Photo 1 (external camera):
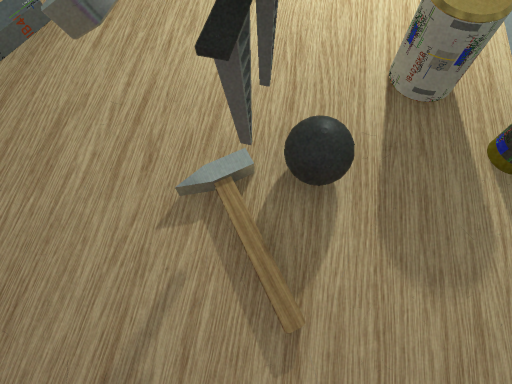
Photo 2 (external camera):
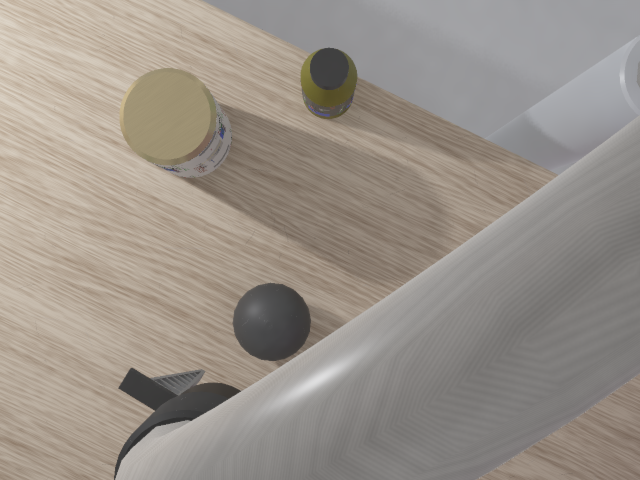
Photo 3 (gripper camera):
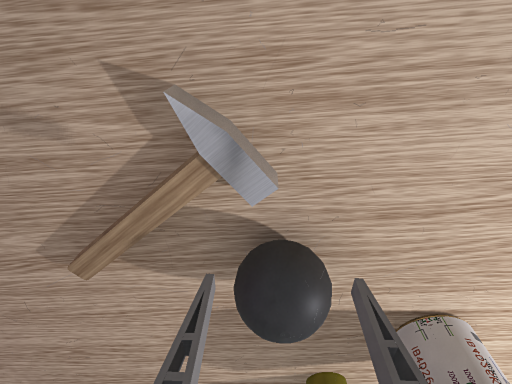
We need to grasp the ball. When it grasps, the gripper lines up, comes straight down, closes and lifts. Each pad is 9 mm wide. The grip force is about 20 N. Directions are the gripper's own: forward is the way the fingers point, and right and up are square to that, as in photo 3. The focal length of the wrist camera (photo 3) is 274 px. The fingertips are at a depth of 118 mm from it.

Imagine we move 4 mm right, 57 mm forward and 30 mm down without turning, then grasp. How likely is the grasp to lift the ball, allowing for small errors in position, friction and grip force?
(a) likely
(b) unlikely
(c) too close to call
b
